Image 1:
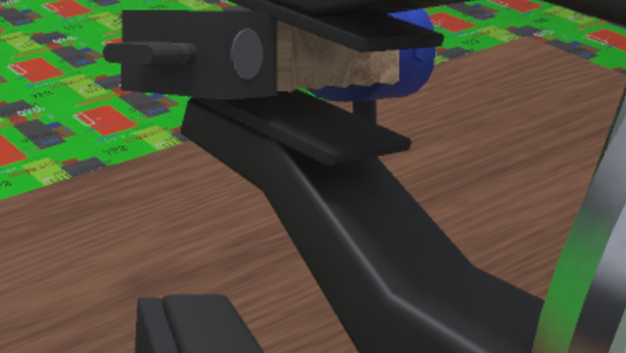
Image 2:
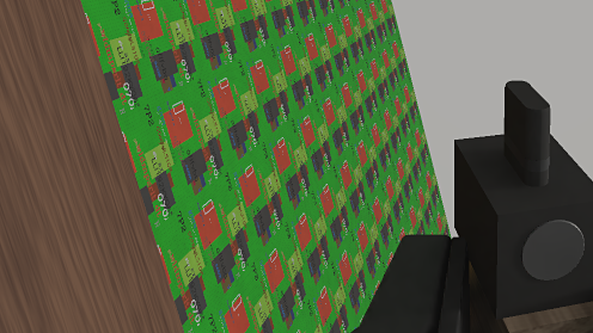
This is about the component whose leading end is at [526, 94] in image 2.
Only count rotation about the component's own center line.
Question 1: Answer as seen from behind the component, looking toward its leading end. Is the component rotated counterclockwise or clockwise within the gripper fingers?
Clockwise

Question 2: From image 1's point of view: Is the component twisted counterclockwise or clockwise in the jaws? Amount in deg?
18° counterclockwise

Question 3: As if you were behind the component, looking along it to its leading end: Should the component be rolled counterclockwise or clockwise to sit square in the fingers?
Counterclockwise
